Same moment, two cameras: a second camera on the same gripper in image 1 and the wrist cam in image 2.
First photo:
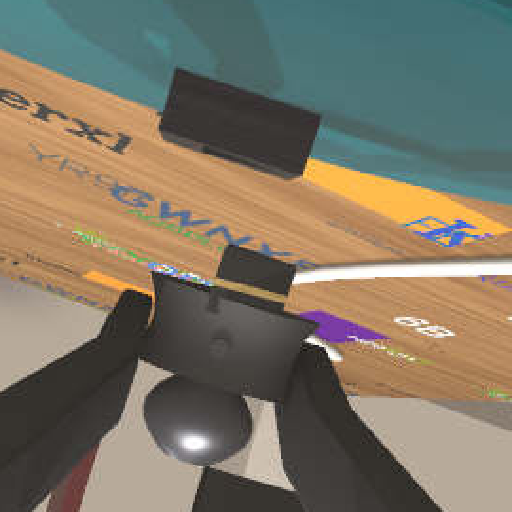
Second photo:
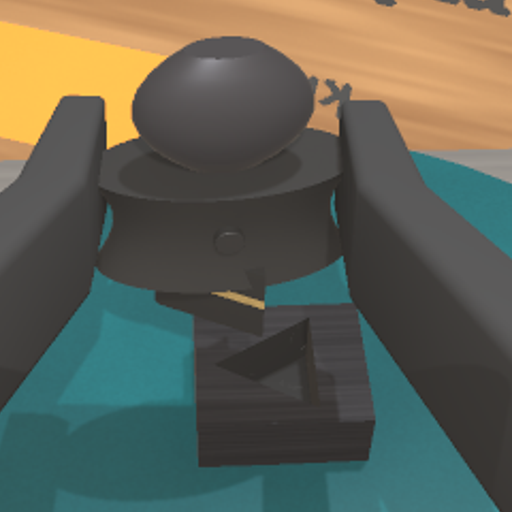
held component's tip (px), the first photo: (250, 251)
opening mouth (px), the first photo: (228, 157)
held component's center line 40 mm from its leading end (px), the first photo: (188, 448)
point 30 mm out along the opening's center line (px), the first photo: (181, 313)
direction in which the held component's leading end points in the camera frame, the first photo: [0.29, -0.94, -0.19]
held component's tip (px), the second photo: (221, 298)
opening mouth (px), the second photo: (281, 362)
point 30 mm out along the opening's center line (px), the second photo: (291, 216)
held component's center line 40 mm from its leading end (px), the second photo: (224, 63)
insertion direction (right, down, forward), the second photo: [0.00, 0.75, 0.66]
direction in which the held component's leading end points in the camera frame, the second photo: [0.00, 0.75, 0.66]
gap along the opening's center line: 15 mm
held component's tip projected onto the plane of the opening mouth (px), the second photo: (220, 366)
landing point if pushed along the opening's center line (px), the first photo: (275, 172)
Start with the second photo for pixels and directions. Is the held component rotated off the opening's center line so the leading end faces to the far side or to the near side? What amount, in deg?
0°
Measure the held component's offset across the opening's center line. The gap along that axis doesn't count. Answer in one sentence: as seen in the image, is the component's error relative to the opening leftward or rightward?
Its error is leftward.
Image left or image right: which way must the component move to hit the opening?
Image right
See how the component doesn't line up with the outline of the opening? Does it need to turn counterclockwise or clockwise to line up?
clockwise
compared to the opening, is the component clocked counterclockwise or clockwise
counterclockwise
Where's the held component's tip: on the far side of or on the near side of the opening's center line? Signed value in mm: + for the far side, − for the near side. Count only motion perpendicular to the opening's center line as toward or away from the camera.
-1
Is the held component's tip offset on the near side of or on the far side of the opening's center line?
near side
